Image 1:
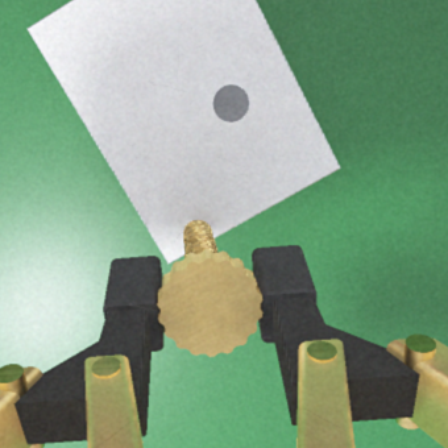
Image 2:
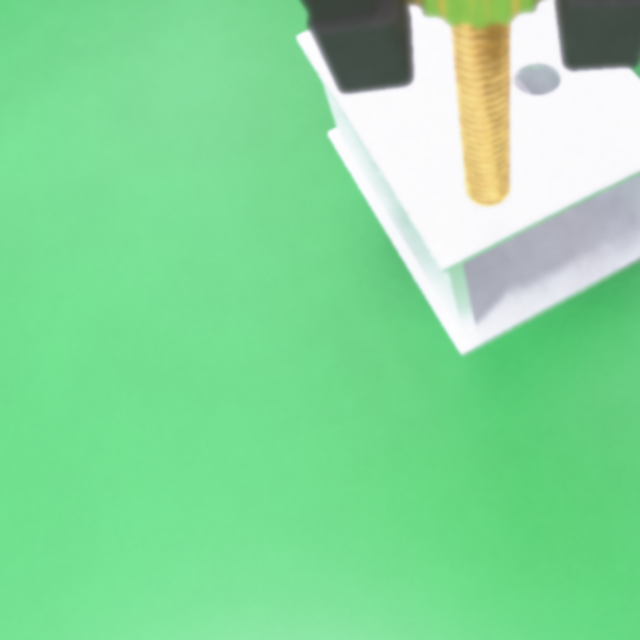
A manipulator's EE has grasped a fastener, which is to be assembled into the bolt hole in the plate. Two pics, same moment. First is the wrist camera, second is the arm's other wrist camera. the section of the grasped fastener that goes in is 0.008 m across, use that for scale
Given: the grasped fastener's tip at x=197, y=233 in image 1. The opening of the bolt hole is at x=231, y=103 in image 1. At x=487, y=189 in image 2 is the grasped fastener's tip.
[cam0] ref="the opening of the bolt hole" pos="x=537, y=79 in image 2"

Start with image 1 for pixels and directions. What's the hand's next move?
Swing the fastener's tail end 2° left and 4° up in the image, pivoting on its tip. Move the fastener 8.8 mm right and 33.0 mm up in the image. Then slide it straight in.

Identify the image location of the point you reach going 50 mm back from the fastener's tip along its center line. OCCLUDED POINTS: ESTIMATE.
x=209, y=303

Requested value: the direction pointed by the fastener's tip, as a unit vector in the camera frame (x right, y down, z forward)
[-0.05, -0.32, 0.95]

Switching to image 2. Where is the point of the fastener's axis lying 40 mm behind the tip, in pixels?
x=480, y=14

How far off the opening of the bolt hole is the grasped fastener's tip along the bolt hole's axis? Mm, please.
7.6 mm

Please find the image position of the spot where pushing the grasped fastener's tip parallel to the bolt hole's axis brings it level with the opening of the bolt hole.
x=490, y=215

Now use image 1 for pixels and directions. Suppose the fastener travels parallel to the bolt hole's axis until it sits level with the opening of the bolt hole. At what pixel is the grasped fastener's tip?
x=197, y=228
